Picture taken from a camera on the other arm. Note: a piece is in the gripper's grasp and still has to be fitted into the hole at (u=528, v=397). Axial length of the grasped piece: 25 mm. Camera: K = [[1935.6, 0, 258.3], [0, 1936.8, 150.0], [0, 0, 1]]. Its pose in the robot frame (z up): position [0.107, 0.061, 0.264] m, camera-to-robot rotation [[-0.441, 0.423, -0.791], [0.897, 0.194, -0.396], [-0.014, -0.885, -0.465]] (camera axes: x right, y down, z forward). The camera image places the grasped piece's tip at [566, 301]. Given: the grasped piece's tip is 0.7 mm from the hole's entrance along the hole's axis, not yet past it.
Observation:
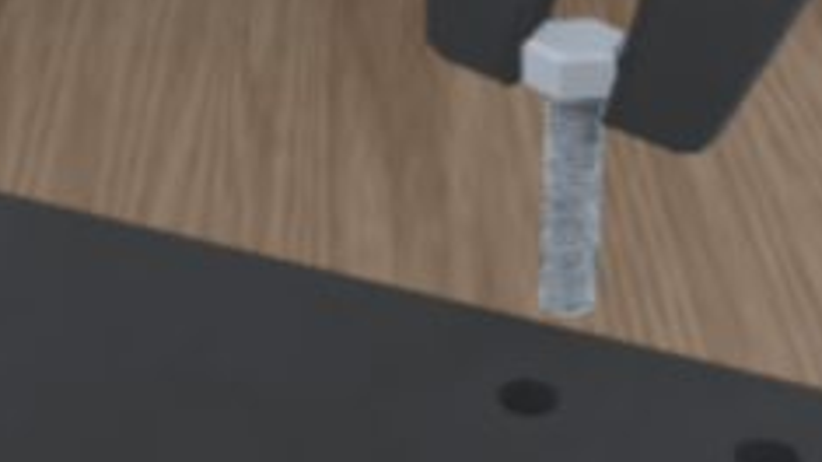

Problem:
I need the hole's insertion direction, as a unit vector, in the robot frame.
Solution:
[0.00, 0.00, -1.00]
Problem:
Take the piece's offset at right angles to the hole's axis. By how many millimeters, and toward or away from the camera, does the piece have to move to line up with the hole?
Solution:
14.2 mm toward the camera.
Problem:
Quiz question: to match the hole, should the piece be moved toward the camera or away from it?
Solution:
Toward it
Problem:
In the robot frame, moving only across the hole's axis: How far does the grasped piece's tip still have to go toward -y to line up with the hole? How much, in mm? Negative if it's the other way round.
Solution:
-1.5
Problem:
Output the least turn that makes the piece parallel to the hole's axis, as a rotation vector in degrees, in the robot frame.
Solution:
[-1, 0, 0]
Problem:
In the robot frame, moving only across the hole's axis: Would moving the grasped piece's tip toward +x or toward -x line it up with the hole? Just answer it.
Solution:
+x
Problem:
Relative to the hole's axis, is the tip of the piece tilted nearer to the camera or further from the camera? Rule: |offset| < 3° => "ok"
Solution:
ok
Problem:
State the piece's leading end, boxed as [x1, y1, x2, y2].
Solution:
[538, 287, 594, 315]
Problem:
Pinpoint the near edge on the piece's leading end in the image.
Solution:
[565, 315]
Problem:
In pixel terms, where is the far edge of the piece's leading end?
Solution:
[567, 286]
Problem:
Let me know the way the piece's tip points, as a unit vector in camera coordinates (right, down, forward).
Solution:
[0.03, 0.89, 0.45]
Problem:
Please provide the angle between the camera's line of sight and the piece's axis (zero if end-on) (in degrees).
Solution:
59
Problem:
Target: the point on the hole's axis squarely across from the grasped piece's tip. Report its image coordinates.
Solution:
[528, 390]
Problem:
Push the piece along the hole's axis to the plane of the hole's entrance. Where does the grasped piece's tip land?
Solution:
[566, 307]
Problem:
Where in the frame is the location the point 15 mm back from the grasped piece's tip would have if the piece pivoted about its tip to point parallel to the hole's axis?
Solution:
[577, 150]
